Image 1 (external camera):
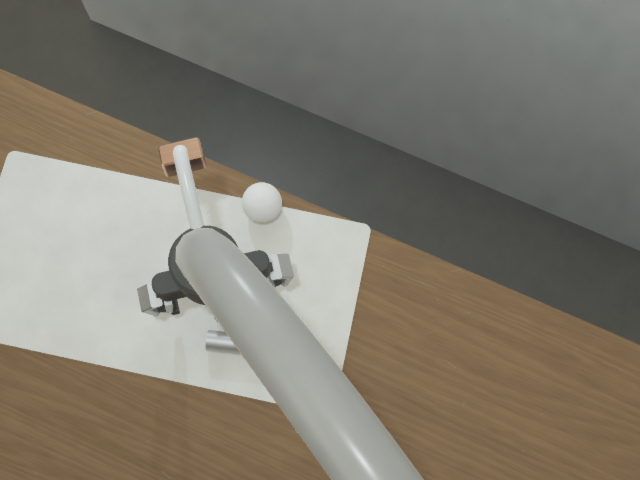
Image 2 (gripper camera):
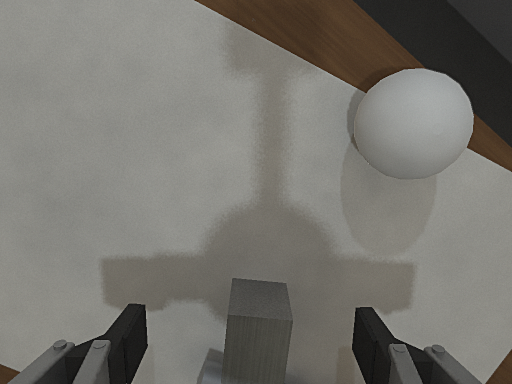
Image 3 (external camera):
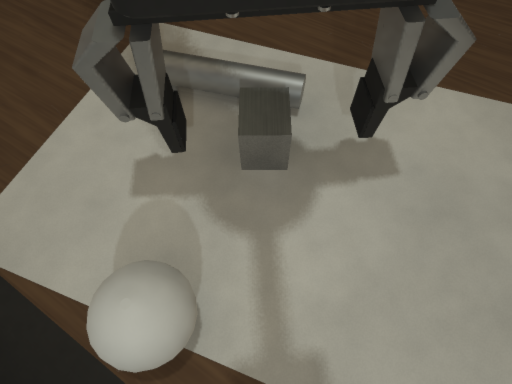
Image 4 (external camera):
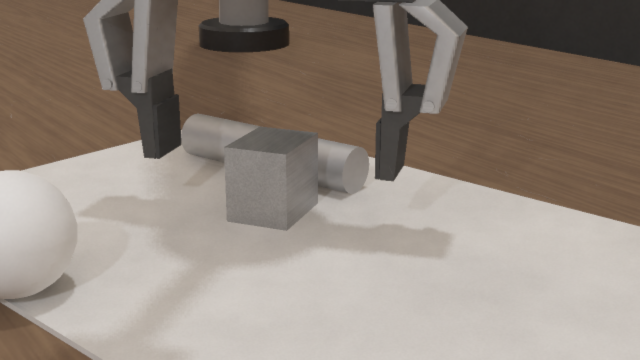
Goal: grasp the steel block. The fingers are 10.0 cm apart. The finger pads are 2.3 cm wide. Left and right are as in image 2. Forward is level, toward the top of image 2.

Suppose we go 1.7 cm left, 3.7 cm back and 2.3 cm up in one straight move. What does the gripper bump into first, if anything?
Nothing
